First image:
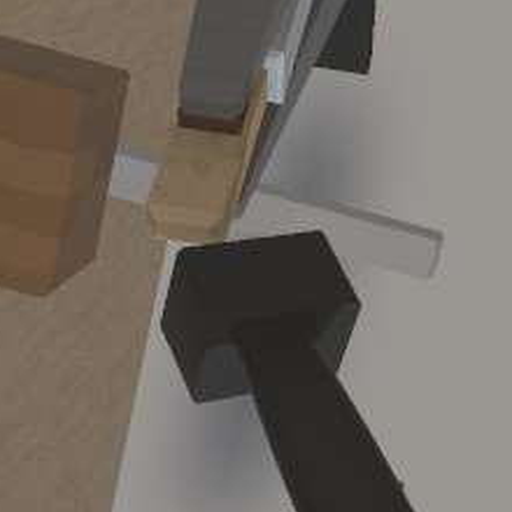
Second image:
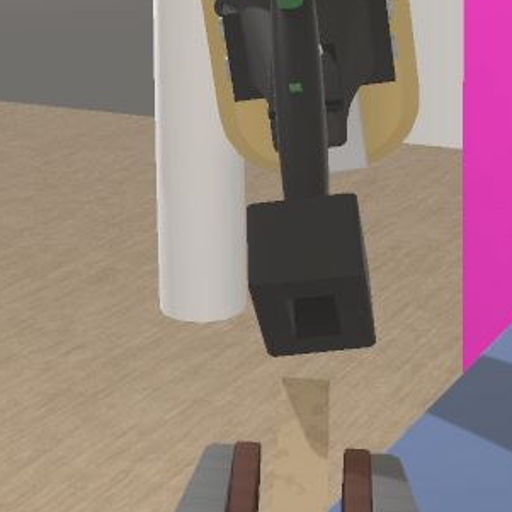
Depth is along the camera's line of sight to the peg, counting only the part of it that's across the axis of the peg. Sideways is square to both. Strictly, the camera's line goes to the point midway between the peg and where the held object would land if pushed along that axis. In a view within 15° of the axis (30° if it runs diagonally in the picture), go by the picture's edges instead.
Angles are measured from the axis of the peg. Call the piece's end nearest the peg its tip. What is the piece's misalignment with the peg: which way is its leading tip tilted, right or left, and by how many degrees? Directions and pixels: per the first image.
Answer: Left, 30.8 degrees
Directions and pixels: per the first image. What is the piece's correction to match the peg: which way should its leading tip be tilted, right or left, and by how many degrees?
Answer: Right, 30.8 degrees
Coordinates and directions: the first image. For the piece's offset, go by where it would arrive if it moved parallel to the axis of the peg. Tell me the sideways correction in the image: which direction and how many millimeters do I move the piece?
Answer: Left, 6 mm
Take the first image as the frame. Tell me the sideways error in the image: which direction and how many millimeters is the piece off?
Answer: Right, 6 mm
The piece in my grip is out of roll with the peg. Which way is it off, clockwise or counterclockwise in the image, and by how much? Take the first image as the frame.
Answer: Clockwise, by 10.1°.
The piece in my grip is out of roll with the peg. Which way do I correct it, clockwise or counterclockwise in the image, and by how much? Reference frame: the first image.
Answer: Counterclockwise, by 10.1°.
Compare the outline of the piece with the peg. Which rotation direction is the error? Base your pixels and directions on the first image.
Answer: Clockwise
